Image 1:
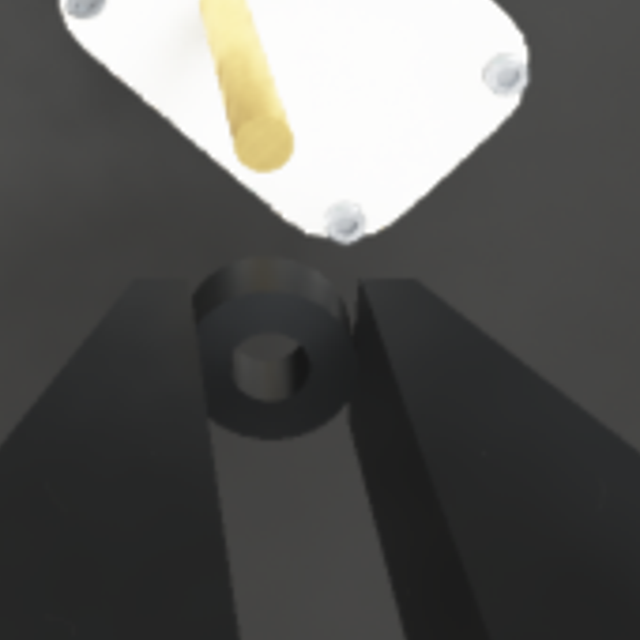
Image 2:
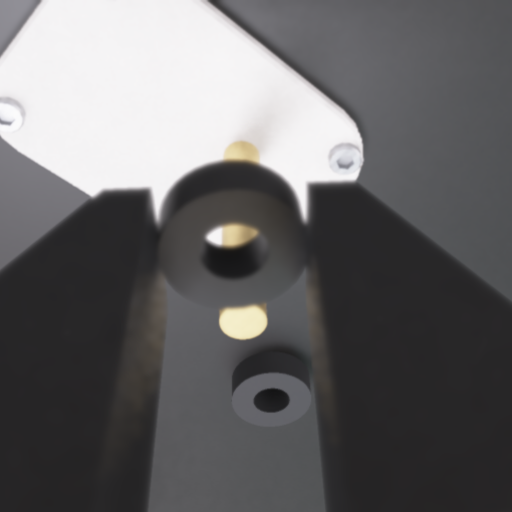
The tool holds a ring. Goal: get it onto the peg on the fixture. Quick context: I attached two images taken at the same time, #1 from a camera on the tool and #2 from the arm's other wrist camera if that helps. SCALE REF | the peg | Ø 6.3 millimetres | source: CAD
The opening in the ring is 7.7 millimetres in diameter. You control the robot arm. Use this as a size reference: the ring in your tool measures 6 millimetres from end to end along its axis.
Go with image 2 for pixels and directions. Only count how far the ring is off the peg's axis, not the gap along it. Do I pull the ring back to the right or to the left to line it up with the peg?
right

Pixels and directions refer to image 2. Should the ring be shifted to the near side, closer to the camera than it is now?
No

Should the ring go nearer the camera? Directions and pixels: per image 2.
No
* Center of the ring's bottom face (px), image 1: (266, 328)
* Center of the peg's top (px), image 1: (264, 145)
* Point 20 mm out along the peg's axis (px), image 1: (295, 250)
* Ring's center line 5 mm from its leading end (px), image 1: (269, 358)
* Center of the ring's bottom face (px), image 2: (230, 219)
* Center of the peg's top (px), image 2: (243, 321)
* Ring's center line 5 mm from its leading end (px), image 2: (233, 245)
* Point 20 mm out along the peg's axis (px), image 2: (244, 439)
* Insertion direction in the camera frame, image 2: [-0.07, -0.64, 0.77]
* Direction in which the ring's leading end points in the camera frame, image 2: [-0.14, -0.63, 0.77]
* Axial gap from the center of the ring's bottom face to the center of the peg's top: 2.8 mm
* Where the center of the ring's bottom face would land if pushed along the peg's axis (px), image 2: (230, 205)
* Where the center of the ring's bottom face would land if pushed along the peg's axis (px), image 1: (262, 312)
